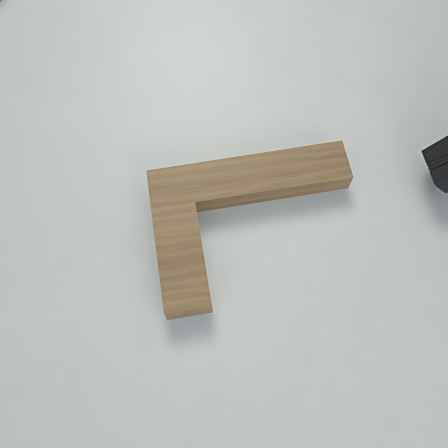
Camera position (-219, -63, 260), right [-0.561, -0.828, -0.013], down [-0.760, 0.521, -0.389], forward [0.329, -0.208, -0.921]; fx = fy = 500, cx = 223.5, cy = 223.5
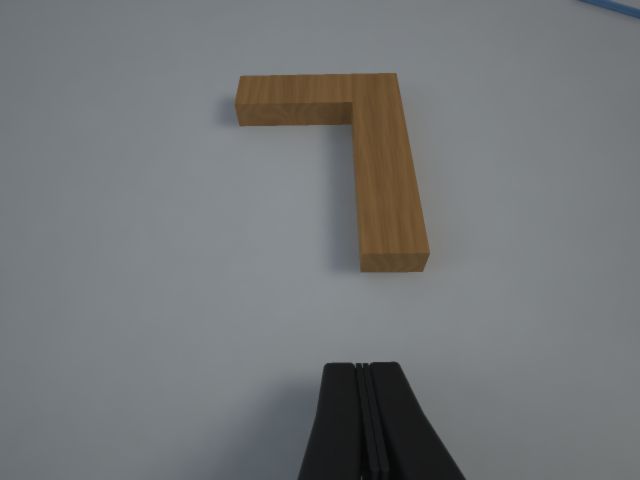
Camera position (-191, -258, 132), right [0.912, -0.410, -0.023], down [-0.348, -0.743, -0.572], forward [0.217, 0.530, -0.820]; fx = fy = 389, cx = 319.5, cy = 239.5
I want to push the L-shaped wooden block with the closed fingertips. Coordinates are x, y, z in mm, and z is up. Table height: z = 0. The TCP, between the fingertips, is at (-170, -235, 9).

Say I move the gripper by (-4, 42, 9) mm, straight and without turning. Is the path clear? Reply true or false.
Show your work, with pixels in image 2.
Path of the gripper's tip: (361, 391) to (293, 271)
Height above the table: 9 mm to 18 mm
Nothing is in the way.
Answer: true

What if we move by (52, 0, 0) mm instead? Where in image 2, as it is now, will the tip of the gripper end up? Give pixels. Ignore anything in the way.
(500, 324)

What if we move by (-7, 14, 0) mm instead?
(320, 360)

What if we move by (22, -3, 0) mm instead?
(429, 370)
